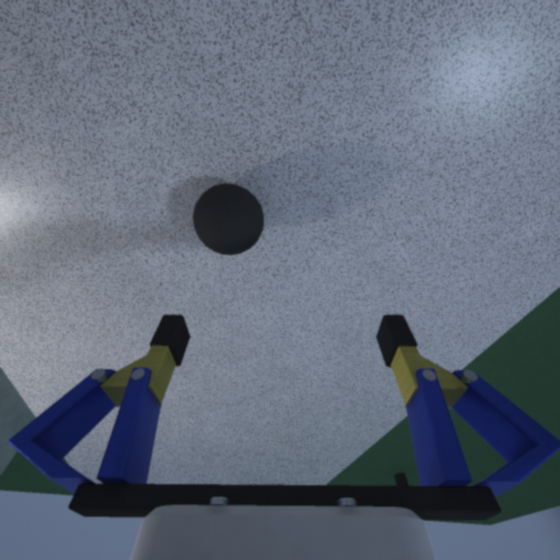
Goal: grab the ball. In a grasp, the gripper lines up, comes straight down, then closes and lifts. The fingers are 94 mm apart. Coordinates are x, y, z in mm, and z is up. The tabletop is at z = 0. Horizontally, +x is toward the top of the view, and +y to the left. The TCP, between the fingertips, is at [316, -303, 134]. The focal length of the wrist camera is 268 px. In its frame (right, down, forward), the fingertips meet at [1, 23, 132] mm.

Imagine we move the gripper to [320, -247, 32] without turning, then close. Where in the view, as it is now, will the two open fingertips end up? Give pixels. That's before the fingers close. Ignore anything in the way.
[150, 223] and [271, 223]

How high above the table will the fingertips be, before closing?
32 mm

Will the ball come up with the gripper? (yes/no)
yes

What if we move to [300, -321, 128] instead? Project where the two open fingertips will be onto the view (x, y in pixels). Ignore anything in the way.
[229, 339] and [402, 339]

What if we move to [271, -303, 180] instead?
[180, 467] and [384, 469]

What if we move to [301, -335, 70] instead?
[262, 273] and [394, 272]
